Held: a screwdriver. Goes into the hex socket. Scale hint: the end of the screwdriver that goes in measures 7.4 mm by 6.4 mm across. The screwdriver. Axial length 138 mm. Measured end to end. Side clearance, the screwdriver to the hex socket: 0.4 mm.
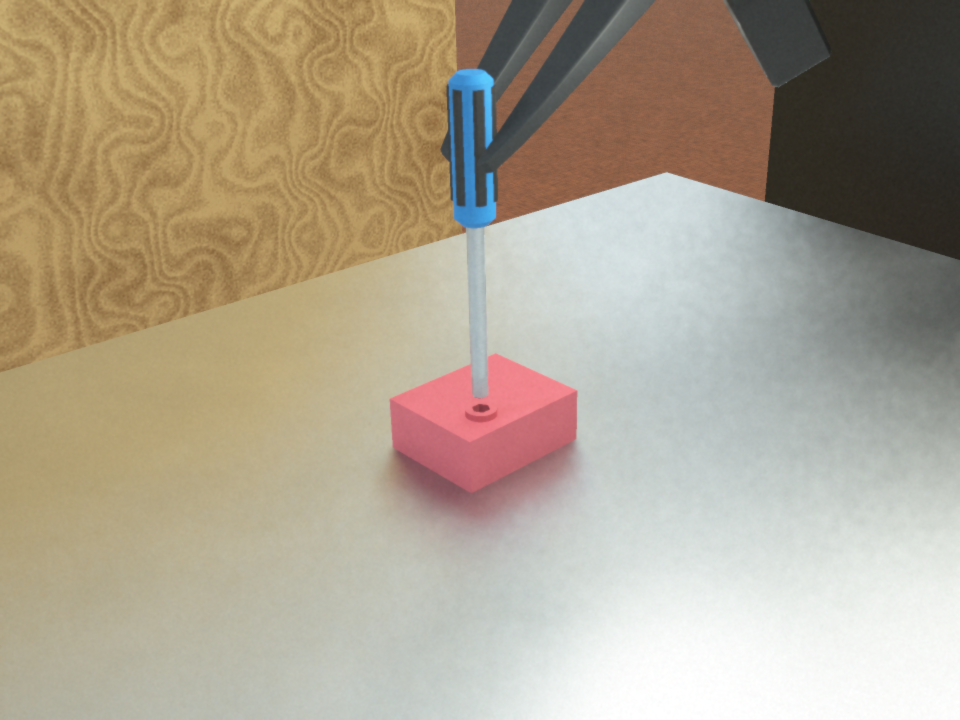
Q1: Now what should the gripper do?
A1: It's lined up and straight, so guide it straight in.
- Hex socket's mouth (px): (481, 408)
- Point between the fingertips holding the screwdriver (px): (464, 163)
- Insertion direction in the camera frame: [0.02, 0.89, 0.45]
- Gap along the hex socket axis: 6 mm
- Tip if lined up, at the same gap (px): (480, 395)
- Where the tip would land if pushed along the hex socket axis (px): (480, 408)
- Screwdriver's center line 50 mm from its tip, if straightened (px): (477, 288)
